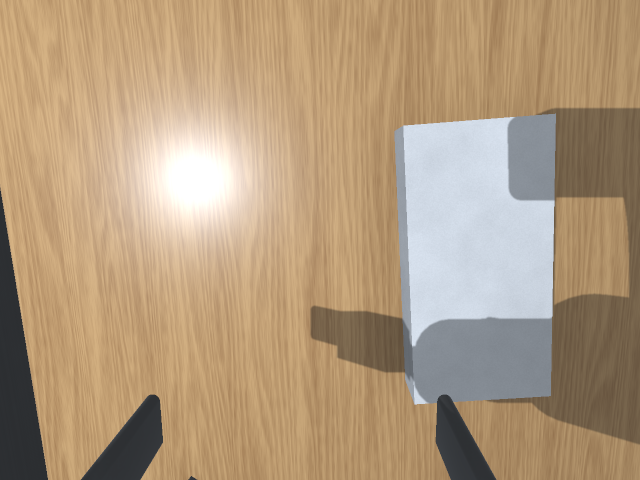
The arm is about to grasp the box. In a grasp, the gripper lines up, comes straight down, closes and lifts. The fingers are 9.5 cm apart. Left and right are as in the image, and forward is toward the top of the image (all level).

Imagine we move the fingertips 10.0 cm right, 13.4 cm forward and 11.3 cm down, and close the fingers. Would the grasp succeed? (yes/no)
no

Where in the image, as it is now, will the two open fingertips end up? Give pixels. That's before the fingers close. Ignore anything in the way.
[402, 84] and [572, 82]

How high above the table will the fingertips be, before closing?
1.5 cm

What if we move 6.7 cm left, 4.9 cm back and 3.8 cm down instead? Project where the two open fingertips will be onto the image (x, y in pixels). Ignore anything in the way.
[58, 466] and [263, 467]

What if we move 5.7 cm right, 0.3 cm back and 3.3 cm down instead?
[326, 381] and [549, 381]

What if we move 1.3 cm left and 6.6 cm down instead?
[188, 341] and [375, 341]

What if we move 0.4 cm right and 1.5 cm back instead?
[175, 457] and [444, 458]

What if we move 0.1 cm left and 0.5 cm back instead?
[159, 431] and [430, 431]

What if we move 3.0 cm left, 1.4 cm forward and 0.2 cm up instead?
[70, 385] and [350, 385]
